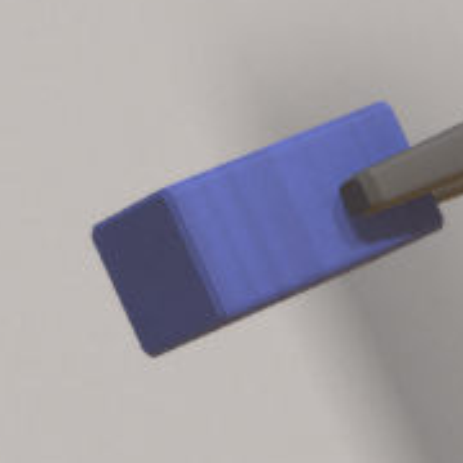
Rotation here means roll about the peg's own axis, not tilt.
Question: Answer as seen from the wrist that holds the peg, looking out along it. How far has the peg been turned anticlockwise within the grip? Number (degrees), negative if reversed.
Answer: 0.4
